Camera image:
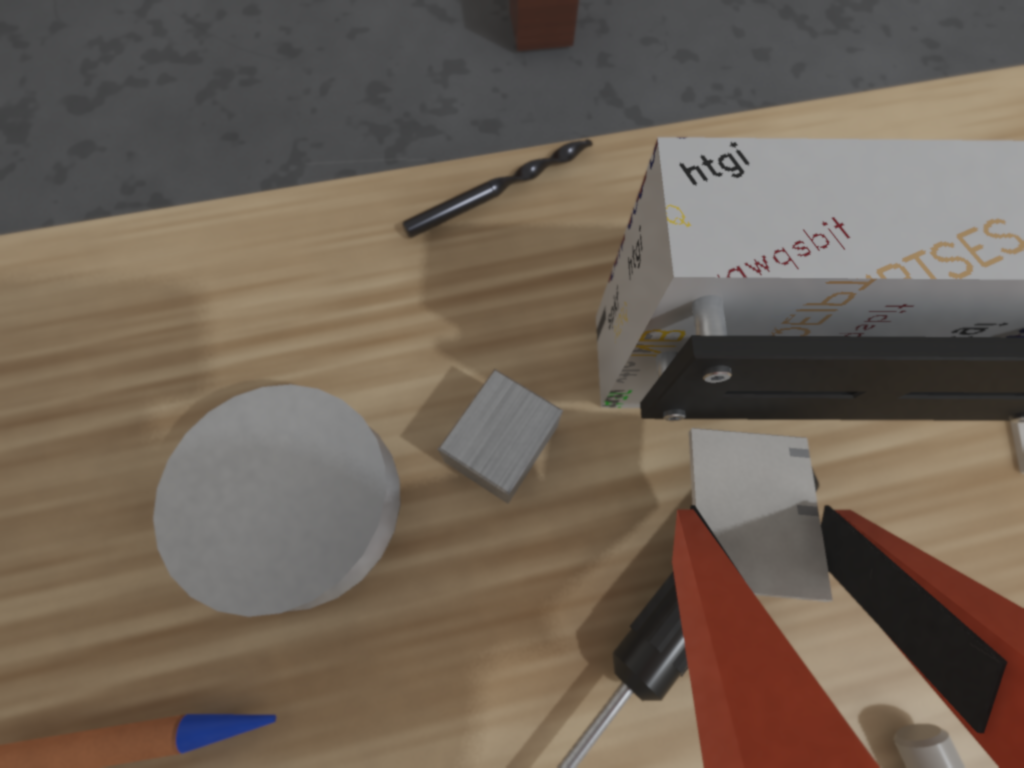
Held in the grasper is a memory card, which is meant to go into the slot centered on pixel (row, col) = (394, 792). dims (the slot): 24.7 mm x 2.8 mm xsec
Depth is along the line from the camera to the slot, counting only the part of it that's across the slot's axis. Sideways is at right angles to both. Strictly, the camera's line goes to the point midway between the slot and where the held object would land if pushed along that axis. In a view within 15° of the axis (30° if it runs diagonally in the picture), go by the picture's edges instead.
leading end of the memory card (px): [746, 434]
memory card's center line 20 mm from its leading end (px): [757, 530]
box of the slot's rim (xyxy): [723, 391, 862, 397]
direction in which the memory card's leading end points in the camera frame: [0.09, -0.90, 0.43]
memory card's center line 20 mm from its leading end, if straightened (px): [761, 531]
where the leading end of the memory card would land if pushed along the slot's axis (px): [744, 417]
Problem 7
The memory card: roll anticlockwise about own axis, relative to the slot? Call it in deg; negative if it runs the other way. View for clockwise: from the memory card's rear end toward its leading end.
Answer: 1
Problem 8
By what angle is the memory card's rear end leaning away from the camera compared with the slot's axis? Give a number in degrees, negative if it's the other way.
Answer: -7
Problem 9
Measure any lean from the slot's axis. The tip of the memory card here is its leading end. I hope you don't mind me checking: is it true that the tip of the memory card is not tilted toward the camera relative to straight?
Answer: Yes
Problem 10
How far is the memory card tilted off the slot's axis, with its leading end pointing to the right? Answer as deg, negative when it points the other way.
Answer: 2
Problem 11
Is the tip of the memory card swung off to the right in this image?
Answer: Yes.
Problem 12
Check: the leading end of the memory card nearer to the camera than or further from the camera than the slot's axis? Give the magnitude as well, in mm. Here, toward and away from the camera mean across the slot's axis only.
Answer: further, 12.2 mm
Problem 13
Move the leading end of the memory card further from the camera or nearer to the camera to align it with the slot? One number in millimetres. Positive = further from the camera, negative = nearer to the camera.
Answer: -12.2
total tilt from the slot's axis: 7 deg
